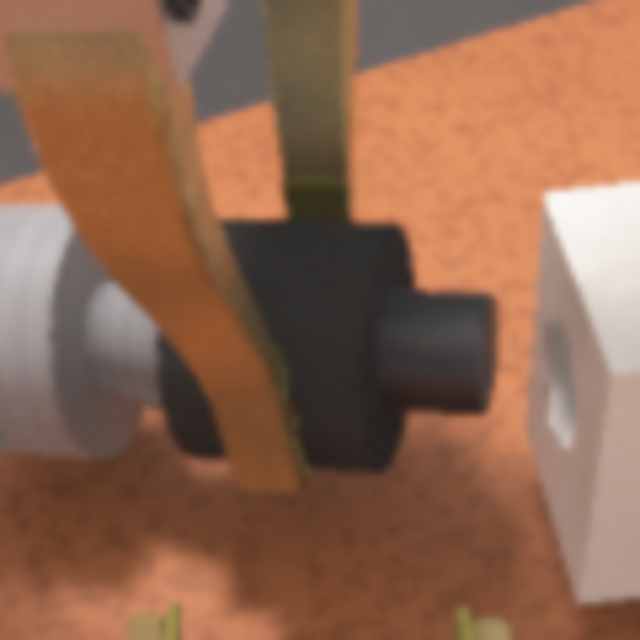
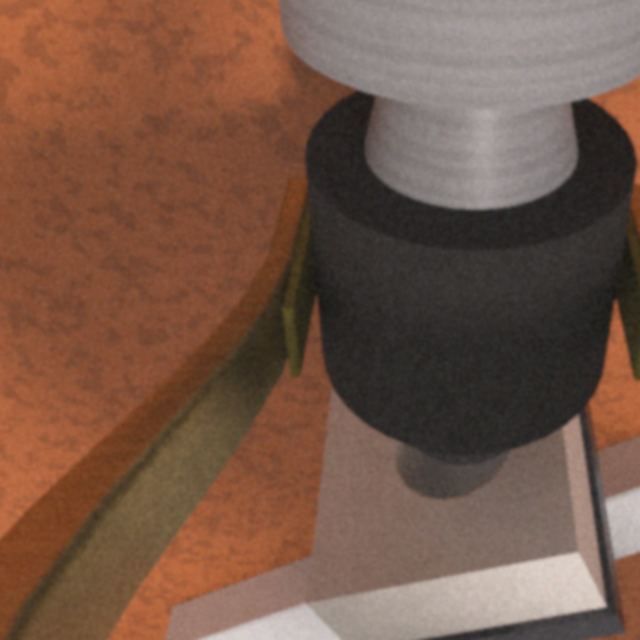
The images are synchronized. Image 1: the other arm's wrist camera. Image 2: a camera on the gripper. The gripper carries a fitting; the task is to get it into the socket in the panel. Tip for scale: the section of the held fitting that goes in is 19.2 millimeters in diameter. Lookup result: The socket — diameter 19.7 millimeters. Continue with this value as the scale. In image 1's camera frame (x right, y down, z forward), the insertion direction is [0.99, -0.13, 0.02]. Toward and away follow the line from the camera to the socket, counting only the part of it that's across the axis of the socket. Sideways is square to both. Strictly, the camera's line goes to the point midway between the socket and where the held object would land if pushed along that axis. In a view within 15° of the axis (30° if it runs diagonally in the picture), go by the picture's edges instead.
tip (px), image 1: [490, 355]
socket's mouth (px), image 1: [559, 381]
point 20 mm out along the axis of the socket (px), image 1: [430, 397]
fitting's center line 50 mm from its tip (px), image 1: [188, 339]
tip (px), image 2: [461, 413]
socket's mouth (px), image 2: [454, 439]
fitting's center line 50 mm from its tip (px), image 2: [472, 127]
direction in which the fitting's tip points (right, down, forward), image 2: [-0.03, 0.83, 0.55]
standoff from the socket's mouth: 9.9 mm
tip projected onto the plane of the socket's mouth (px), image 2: [482, 449]
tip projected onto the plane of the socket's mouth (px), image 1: [553, 347]
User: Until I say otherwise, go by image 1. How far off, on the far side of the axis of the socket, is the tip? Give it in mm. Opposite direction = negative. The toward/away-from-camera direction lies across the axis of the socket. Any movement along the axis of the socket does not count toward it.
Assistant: +1.4
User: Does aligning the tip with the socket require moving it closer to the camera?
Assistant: yes
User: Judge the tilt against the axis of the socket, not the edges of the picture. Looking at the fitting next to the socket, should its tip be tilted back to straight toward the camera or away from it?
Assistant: Its tip should be tilted back away from the camera.
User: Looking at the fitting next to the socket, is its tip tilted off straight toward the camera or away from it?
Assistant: Its tip is tilted off toward the camera.
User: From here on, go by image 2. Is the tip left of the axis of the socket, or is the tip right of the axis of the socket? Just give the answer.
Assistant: right
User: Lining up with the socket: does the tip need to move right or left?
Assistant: left
